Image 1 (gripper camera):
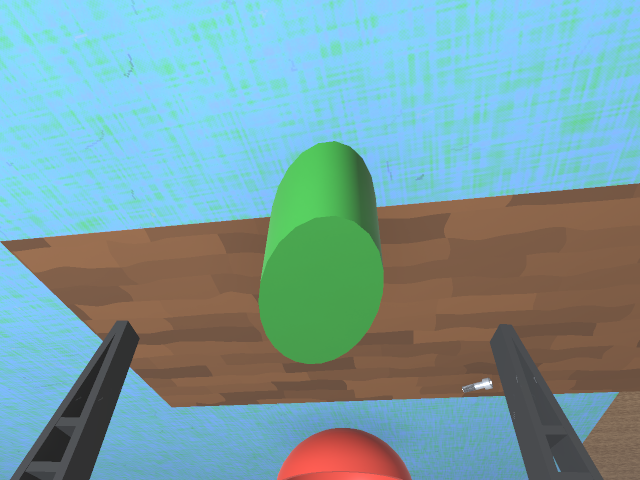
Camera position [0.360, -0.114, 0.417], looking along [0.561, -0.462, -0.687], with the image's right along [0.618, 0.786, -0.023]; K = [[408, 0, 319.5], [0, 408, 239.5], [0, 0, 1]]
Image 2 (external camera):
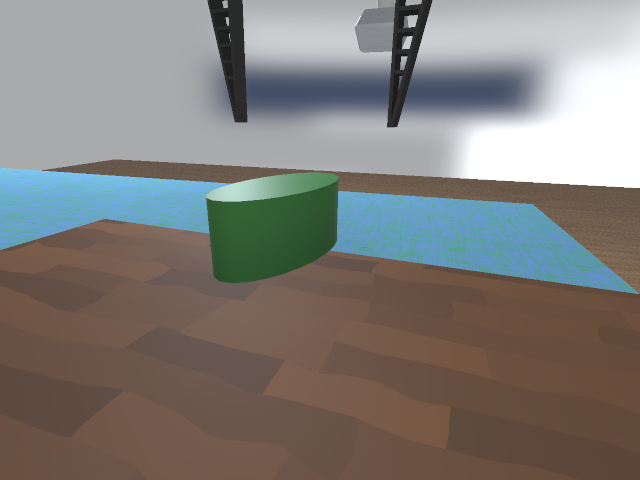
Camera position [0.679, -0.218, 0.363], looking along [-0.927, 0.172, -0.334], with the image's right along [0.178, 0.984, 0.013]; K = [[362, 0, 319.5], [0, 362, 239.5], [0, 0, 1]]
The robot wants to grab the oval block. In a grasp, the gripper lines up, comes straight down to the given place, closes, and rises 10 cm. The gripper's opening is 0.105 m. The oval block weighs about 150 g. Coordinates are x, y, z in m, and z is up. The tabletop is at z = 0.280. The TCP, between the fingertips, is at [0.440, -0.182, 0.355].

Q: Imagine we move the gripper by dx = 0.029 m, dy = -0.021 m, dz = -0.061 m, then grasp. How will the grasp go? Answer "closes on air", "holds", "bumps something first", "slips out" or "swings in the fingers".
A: holds

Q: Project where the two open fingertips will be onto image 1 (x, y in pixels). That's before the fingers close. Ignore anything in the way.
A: [206, 254] and [436, 255]

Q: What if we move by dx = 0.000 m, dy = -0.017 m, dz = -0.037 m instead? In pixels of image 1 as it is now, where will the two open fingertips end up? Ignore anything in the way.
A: [140, 256] and [420, 258]

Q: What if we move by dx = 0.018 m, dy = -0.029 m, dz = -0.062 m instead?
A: [177, 247] and [409, 248]
